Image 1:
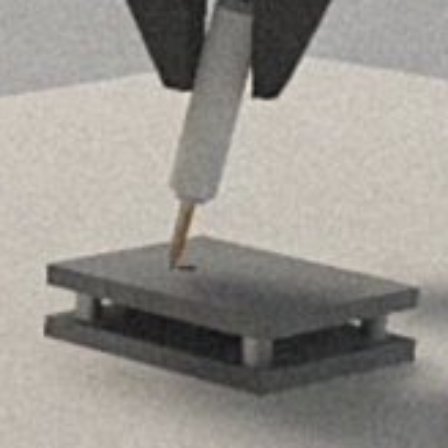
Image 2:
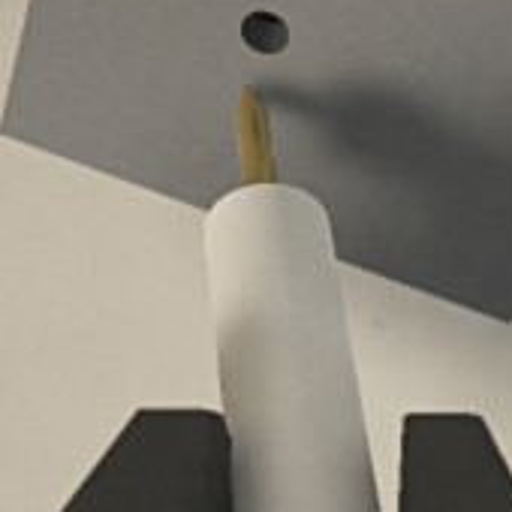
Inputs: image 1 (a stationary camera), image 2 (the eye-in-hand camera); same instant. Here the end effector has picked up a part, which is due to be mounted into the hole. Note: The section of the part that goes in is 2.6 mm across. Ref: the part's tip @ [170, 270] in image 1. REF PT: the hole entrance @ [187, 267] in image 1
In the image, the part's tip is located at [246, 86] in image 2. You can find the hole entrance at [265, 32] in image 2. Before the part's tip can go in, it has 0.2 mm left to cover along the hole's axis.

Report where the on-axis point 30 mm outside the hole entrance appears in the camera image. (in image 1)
[195, 105]

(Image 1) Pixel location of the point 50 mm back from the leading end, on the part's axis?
[239, 10]

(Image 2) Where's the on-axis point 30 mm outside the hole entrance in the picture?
[209, 331]

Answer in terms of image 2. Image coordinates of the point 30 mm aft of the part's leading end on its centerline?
[289, 387]

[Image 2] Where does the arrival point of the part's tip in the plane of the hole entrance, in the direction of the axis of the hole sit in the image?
[247, 85]

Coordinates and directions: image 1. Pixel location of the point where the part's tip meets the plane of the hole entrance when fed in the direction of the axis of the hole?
[170, 271]

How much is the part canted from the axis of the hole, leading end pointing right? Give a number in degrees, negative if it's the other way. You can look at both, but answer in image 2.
-12

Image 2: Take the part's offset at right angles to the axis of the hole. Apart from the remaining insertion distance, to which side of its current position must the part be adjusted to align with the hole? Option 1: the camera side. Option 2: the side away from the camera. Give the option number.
1

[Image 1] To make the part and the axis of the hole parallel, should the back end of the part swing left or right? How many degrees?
Left, 11°
